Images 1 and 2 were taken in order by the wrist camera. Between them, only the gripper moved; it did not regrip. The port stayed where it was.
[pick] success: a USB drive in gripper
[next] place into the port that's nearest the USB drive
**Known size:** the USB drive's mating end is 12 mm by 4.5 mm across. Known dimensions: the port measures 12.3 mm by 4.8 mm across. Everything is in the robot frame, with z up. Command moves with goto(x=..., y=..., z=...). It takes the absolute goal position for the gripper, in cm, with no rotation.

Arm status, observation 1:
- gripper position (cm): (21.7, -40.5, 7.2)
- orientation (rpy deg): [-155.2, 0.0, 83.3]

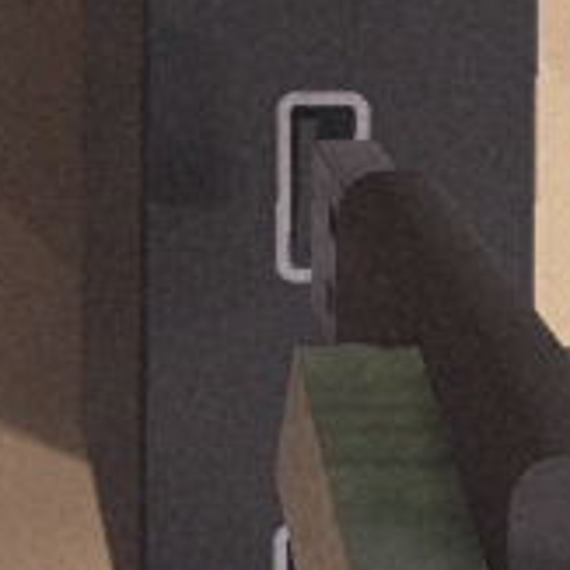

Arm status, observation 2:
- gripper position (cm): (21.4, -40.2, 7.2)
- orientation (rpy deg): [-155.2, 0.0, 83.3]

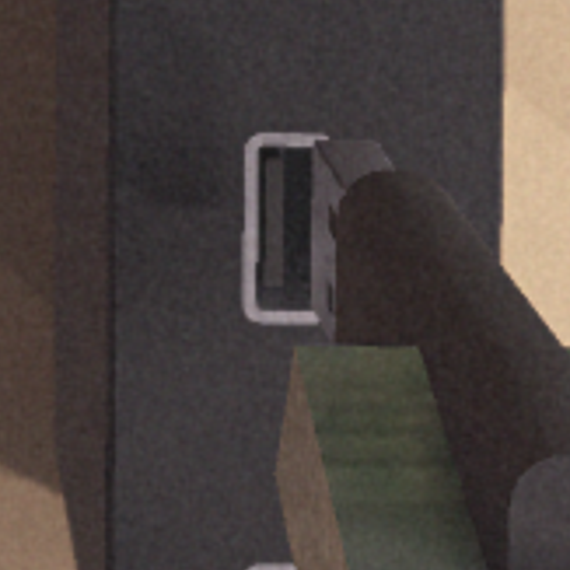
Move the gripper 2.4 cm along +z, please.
goto(x=21.4, y=-40.2, z=9.6)
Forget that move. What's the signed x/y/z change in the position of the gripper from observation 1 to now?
(-0.3, 0.3, 0.0)
